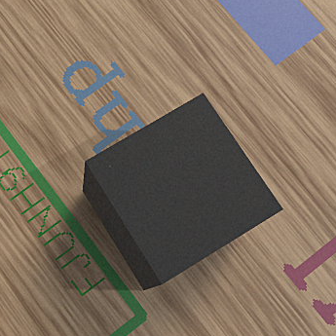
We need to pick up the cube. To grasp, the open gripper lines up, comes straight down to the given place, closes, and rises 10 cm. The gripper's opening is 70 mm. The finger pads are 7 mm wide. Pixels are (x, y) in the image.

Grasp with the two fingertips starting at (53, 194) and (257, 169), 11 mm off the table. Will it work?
Yes.
